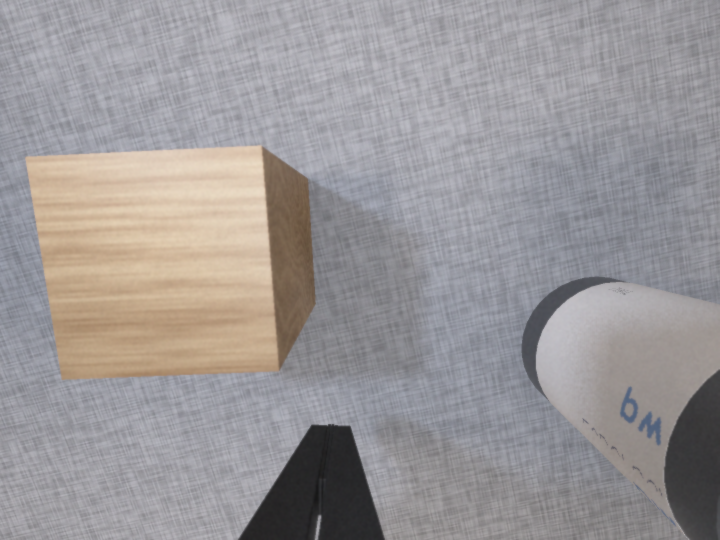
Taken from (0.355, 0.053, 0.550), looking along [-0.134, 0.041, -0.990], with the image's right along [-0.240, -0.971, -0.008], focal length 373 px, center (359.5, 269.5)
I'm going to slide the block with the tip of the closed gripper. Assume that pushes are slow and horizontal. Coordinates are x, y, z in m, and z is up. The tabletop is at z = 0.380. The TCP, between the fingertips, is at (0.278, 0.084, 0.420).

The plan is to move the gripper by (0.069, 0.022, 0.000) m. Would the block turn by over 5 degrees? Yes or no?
No

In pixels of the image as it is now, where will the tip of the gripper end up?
(221, 277)

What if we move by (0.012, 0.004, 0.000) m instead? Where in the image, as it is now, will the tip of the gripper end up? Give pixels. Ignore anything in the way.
(311, 411)

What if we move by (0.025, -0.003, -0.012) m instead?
(326, 362)

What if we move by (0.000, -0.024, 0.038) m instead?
(403, 501)

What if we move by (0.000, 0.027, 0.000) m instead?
(261, 454)

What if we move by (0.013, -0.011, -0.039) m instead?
(352, 360)

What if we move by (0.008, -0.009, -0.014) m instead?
(350, 395)
